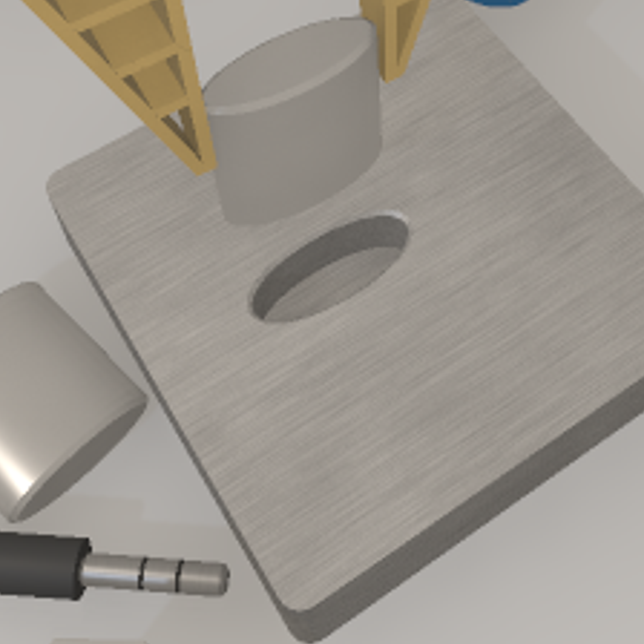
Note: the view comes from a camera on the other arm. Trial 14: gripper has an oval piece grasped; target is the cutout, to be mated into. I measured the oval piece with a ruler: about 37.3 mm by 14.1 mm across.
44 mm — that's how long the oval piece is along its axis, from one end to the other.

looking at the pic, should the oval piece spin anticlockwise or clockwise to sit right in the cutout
anticlockwise
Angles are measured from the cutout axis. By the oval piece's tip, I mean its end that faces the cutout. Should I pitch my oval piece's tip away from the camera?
No.
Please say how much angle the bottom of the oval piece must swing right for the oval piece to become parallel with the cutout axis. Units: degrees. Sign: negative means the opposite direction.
+1
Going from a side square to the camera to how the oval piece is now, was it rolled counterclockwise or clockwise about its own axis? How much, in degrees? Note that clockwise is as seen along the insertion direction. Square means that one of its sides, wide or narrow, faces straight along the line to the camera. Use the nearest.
counterclockwise, 21°
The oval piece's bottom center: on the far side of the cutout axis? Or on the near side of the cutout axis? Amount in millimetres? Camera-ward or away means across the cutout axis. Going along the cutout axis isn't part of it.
far side, 5.9 mm
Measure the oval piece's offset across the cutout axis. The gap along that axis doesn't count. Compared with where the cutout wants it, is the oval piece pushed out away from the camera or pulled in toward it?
Pushed out
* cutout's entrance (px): (331, 264)
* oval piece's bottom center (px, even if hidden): (304, 181)
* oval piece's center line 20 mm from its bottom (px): (297, 129)
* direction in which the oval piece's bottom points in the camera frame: [0.00, 0.63, 0.77]
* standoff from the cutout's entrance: 26.3 mm
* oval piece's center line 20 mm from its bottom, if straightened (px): (295, 127)
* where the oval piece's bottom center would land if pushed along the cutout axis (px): (314, 244)
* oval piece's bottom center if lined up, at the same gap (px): (322, 202)
